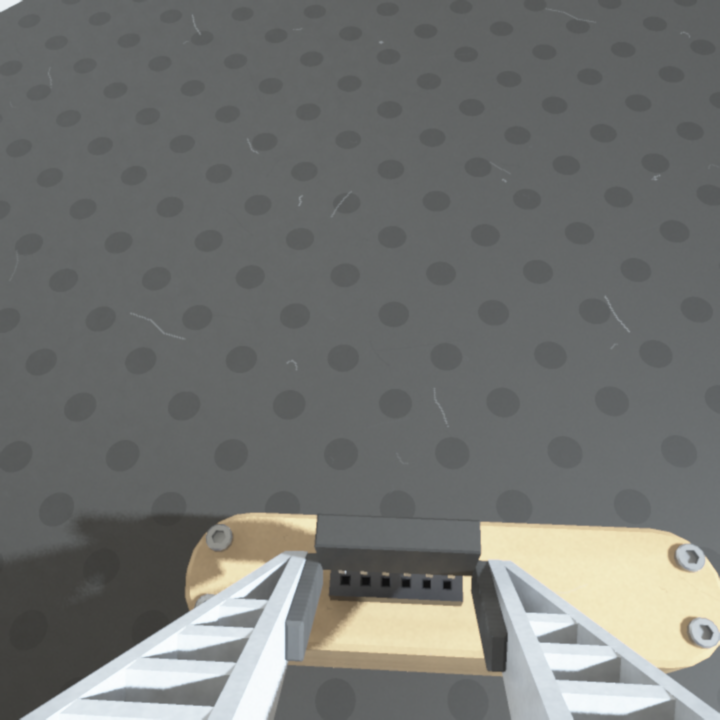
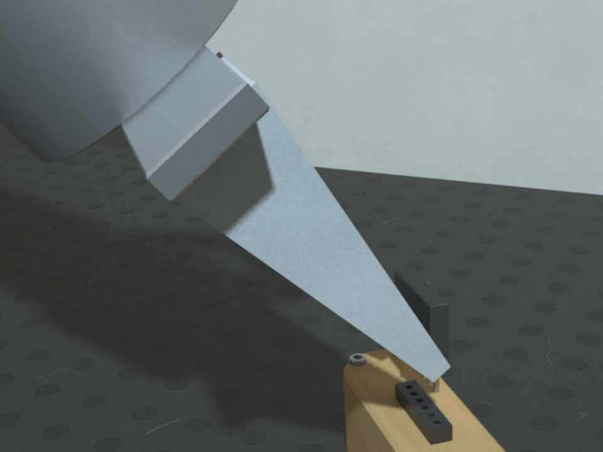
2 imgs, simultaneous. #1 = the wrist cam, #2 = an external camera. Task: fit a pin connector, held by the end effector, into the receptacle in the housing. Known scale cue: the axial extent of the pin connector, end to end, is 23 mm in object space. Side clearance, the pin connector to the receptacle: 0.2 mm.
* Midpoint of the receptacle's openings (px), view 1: (396, 582)
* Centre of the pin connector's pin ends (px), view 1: (396, 572)
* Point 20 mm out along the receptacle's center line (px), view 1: (396, 552)
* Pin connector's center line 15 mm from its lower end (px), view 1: (397, 548)
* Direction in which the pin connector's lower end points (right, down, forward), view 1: [0.04, 0.50, 0.87]
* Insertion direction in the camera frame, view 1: [0.04, 0.50, 0.87]
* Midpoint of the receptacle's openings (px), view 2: (422, 403)
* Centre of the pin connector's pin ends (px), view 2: (421, 374)
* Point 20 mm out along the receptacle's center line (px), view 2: (421, 329)
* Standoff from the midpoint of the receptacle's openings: 8.2 mm
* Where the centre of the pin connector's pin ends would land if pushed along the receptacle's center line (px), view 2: (422, 403)
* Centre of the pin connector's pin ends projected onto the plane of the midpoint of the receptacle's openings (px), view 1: (396, 583)
